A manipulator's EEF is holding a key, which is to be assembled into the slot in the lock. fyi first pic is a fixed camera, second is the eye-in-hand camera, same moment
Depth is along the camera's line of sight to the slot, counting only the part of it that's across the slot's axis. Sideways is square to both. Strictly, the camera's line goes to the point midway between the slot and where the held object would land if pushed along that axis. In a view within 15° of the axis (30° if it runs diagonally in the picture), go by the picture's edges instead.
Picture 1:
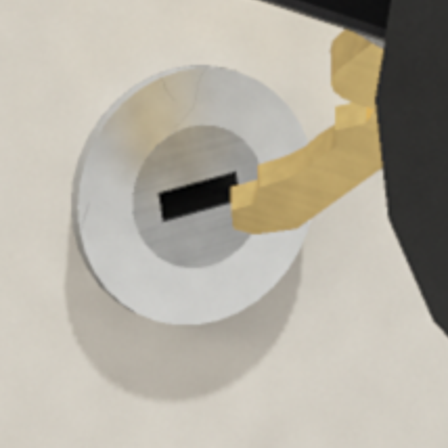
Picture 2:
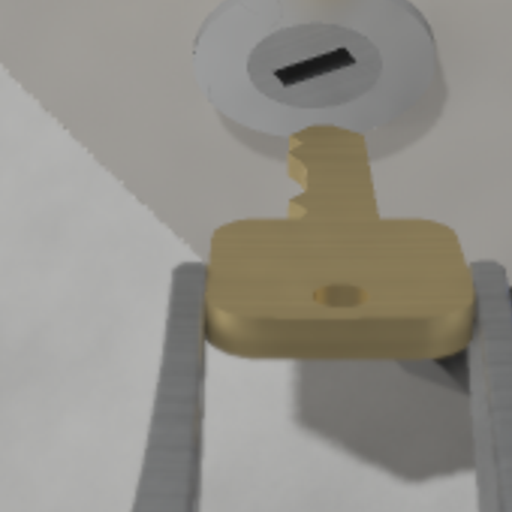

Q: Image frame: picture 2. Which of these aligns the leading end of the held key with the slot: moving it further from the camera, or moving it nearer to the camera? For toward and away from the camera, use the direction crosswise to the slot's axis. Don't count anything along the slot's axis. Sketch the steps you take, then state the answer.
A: Picture 2: leading end at (322, 136), slot at (314, 67)
Picture 1: leading end at (244, 220), slot at (199, 196)
Let g be the gap along the axis, d the offset away from picture 2's camera, and s the offset to the right in picture 2
s ≈ 0.7 mm
In picture 2 it looks 7.0 mm out along the axis: 0.77 g + 0.64 d = 7.0
In picture 1 it looks 0.5 mm across the axis (down is positive): 0.99 d - 0.13 s = 0.5
Solving: g = 8.6 mm, d = 0.6 mm
Final answer: Nearer

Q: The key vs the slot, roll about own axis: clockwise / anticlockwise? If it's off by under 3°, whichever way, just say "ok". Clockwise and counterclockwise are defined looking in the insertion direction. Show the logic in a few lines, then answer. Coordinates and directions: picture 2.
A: Across its leading end, its midline runs from (311, 136) to (334, 136)
Matched to the slot, that would run from (312, 142) to (333, 131)
So it's rolled about 29° clockwise
Final answer: Clockwise

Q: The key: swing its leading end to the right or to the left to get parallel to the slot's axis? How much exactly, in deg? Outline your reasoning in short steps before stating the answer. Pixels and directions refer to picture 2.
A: Leading end at (322, 136)
30 mm back along its center line: (334, 256)
If it were straight, that would be at (327, 408)
The difference has a component of 8.3 px to the right
At about 12.42 px/mm, that's 8.3 / 12.42 = 0.7 mm
Its rear end leans asin(0.7 / 30) = 1° that way, so its leading end points to the left
Final answer: Right, 1°

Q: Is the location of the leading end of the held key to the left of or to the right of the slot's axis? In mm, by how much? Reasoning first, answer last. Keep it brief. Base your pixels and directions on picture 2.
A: Leading end at (322, 136), slot at (314, 67)
Gap along the axis ≈ 8.5 mm
Pushed straight in, it lands at (321, 70)
Its miss has a component of 6.7 px to the right
Scale that way ≈ 9.92 px/mm
Offset = 6.7 / 9.92 = 0.7 mm
Final answer: Right, 0.7 mm

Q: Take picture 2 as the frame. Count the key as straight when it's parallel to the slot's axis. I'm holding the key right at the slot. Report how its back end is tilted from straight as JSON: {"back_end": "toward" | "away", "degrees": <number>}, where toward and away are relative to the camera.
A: {"back_end": "toward", "degrees": 34}

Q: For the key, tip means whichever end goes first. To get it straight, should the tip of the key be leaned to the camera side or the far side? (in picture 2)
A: Lean it 34° to the camera side.
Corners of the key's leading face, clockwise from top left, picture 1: (233, 206), (254, 212), (254, 234), (233, 229)
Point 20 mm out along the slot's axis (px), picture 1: (296, 234)
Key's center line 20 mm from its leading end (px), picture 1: (366, 130)
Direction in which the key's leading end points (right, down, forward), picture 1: [-0.60, 0.45, 0.66]
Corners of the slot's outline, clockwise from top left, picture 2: (271, 71), (344, 46), (357, 62), (285, 87)
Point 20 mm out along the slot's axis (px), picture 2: (317, 229)
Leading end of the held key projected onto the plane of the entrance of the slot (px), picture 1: (203, 204)

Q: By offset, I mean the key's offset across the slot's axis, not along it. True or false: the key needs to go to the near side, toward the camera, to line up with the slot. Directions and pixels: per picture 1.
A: True

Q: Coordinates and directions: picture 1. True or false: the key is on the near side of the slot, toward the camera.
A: False
